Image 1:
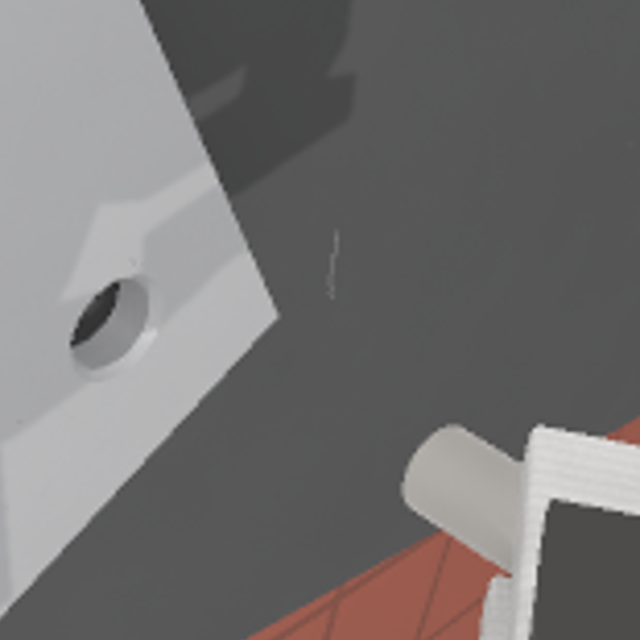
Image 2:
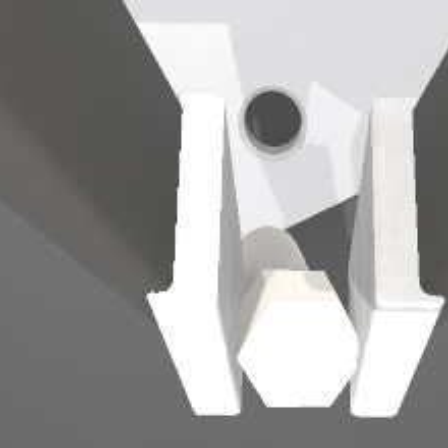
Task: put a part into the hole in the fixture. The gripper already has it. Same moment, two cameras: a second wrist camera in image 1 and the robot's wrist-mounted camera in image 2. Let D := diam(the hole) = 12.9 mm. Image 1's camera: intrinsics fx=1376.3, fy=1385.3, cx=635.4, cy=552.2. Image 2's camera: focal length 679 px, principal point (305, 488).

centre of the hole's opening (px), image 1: (118, 329)
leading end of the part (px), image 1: (437, 468)
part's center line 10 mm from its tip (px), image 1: (496, 506)
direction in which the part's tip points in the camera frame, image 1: [-0.78, -0.48, 0.41]
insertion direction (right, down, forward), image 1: [-0.82, -0.53, 0.22]
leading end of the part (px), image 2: (267, 259)
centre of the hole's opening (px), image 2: (272, 125)
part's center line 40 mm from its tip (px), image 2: (301, 354)
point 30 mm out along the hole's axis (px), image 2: (268, 175)
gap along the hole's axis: 43.6 mm
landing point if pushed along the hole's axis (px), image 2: (274, 172)
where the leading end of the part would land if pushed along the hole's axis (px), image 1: (177, 298)

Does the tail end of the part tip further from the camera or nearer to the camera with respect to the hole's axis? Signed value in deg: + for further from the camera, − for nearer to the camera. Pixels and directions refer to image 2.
-8.3

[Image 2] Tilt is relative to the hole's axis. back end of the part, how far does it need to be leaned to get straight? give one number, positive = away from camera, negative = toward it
+8.3°

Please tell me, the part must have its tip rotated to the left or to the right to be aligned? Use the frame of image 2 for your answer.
To the right.

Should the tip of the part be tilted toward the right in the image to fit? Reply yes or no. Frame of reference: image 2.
yes

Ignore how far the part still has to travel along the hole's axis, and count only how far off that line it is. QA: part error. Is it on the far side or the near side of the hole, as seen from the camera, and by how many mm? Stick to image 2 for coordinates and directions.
Far side, 10.0 mm

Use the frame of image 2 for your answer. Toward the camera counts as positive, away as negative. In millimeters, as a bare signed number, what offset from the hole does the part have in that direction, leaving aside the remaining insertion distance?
-10.0

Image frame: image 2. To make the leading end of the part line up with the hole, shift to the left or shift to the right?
left

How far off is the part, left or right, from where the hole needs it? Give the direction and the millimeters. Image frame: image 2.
1.2 mm right

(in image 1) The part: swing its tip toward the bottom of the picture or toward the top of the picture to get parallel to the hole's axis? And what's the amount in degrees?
up, 0.6°

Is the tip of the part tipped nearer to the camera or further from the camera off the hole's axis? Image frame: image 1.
further

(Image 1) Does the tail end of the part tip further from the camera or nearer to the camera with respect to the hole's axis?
nearer
